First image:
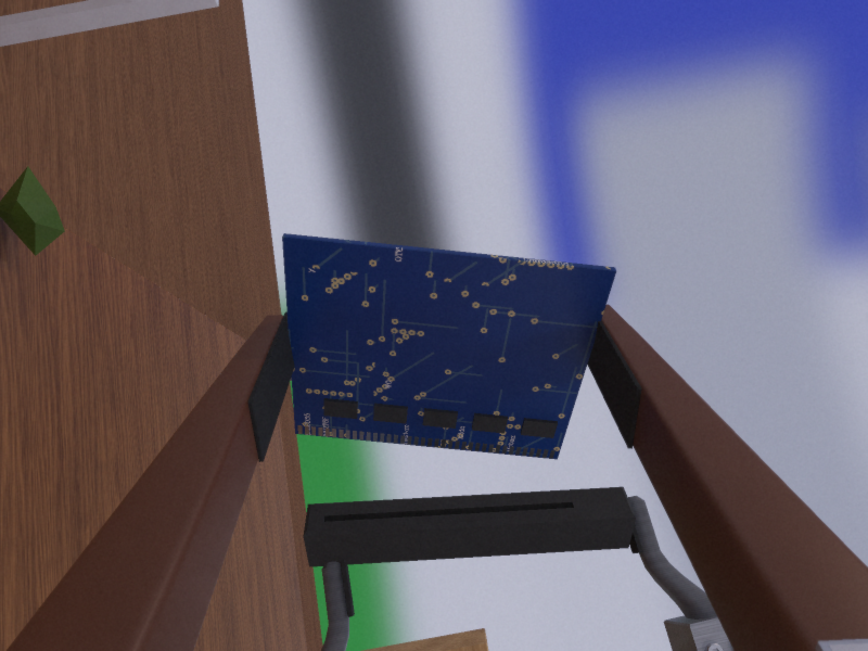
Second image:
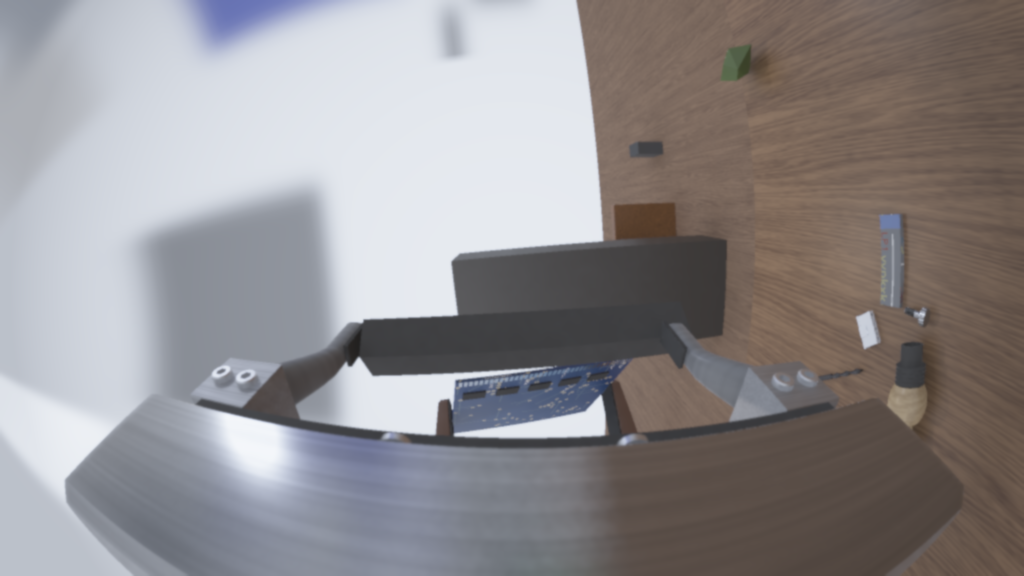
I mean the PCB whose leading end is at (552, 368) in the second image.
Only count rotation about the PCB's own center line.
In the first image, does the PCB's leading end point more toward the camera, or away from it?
Away
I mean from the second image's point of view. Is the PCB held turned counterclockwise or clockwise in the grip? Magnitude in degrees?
Counterclockwise, 5 degrees
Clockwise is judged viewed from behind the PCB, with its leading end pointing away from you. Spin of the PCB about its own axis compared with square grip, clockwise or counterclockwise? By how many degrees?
Clockwise, 5 degrees
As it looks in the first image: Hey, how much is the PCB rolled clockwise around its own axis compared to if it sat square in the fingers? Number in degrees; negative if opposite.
5
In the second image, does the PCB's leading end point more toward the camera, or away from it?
Toward
